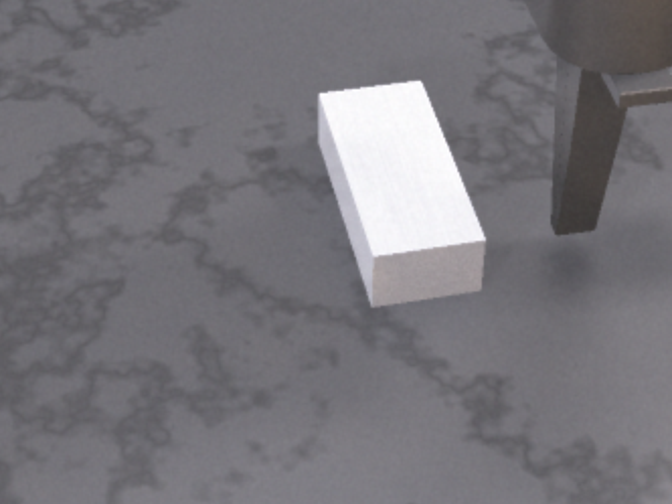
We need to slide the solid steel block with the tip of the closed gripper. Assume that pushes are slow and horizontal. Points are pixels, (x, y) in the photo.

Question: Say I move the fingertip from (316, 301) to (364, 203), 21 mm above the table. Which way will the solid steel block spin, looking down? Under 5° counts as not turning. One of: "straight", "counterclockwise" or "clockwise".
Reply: counterclockwise
